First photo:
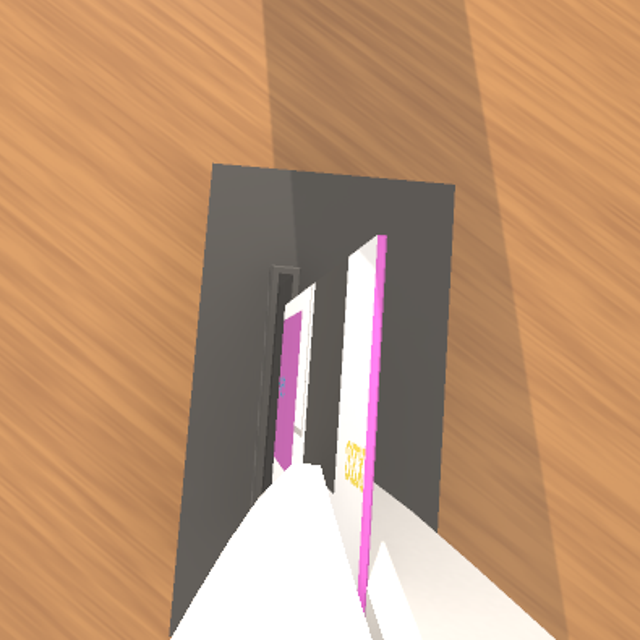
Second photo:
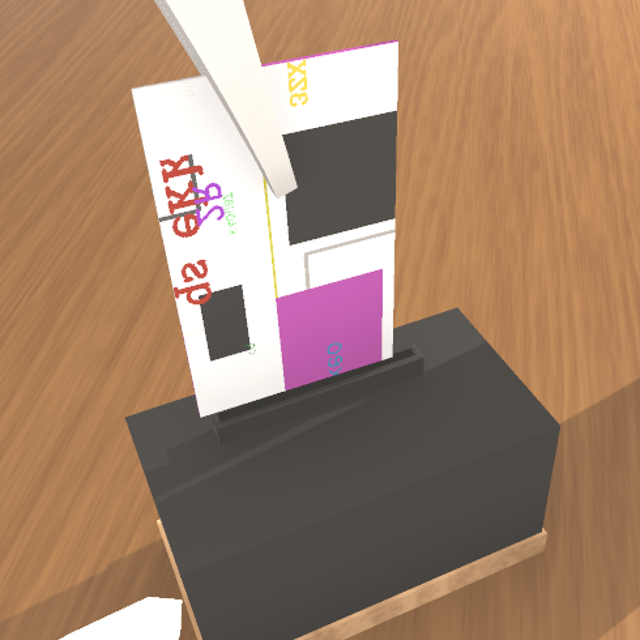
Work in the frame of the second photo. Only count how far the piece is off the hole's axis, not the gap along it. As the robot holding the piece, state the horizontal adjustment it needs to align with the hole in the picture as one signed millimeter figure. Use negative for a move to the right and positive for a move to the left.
-5.3 mm
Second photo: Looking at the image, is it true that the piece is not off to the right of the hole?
Yes
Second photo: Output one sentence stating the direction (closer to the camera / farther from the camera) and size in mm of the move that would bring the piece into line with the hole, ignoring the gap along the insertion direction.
Move it 2.3 mm farther from the camera.
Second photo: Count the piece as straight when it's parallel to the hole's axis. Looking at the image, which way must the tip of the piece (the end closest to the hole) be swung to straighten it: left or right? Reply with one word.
right
